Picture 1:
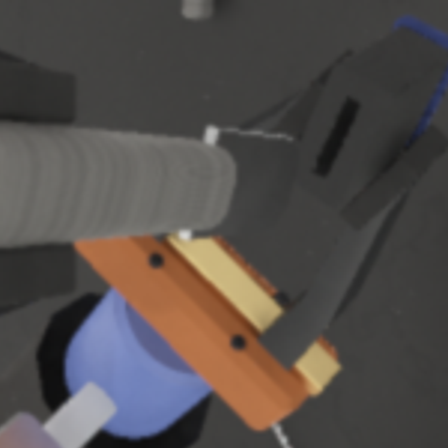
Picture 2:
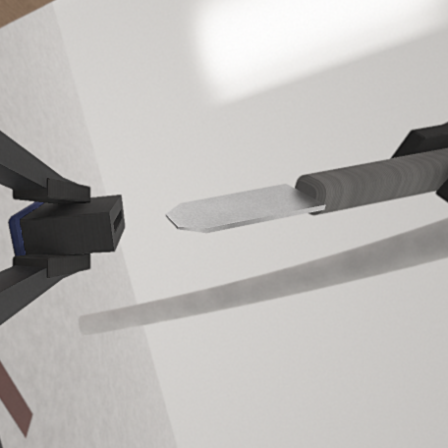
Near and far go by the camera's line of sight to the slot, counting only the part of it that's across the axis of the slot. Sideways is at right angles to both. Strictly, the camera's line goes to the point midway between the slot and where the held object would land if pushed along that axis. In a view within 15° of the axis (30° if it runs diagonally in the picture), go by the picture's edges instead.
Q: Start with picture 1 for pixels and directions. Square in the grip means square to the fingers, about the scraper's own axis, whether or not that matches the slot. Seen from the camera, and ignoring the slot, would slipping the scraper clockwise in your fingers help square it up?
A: No
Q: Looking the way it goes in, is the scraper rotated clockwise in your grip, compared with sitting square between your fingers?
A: Yes
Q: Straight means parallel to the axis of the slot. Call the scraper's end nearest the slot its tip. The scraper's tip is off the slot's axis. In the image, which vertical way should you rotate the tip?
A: Up
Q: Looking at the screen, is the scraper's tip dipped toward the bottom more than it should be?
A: Yes
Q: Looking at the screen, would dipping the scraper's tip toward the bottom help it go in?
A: No
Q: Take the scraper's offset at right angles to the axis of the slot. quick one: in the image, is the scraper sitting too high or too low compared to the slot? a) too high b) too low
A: b
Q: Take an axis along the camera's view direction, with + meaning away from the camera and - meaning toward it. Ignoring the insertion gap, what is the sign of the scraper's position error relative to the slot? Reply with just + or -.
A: +
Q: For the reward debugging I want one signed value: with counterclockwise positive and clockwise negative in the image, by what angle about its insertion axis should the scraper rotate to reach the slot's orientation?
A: -16°
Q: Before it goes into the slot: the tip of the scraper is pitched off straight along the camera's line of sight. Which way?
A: Away from the lens
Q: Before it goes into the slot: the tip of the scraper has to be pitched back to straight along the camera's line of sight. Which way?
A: Toward the lens
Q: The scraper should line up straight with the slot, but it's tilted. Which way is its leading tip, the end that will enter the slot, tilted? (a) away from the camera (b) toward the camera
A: a
